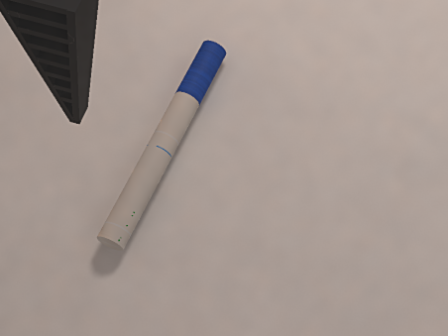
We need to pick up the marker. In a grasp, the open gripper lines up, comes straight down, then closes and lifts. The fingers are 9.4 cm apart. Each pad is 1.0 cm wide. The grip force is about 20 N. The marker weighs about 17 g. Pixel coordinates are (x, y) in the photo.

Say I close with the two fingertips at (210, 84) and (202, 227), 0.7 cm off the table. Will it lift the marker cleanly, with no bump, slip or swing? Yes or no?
No
